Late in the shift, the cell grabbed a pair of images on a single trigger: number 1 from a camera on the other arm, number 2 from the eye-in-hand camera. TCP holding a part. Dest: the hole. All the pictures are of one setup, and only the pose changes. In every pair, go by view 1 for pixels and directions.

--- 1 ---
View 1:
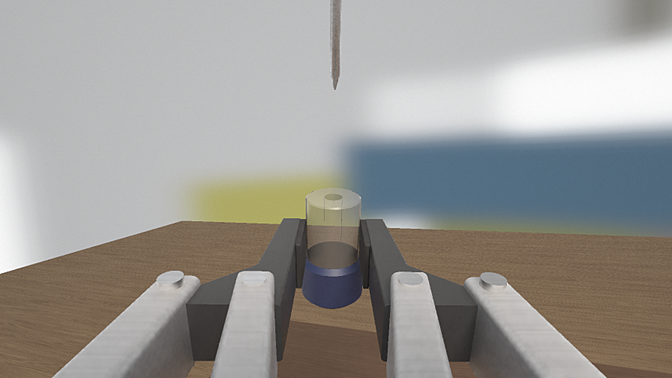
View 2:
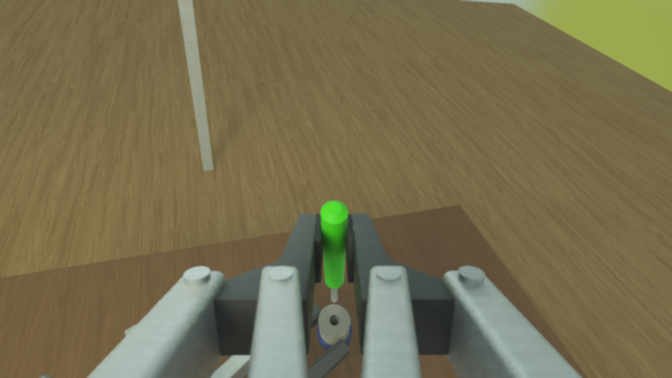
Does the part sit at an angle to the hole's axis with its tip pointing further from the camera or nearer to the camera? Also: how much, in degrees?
0 deg
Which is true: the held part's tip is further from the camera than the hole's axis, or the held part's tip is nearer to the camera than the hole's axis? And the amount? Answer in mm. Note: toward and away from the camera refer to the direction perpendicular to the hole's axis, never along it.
0 mm

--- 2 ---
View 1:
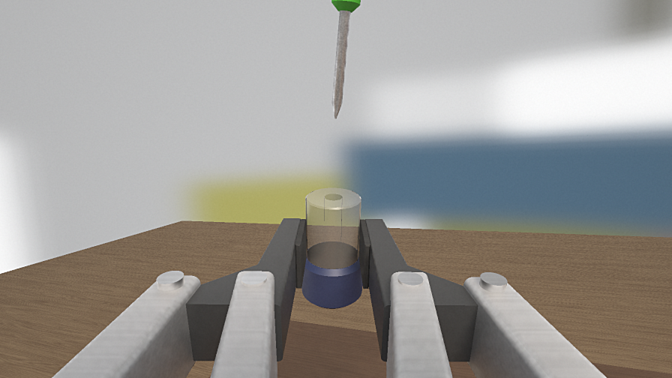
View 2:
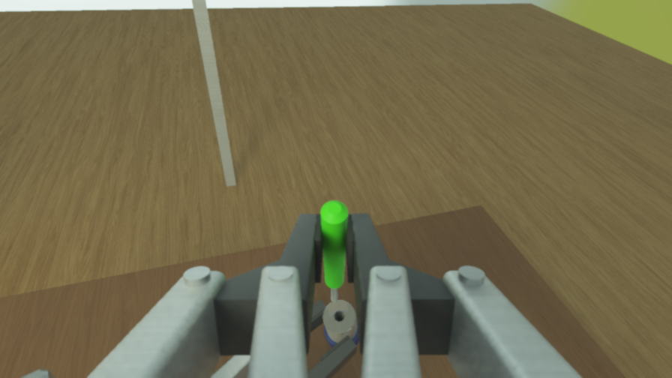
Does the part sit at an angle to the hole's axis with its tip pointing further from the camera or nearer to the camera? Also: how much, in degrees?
nearer, 2 deg
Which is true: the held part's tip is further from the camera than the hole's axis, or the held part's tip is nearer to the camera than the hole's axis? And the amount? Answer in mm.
nearer, 1 mm
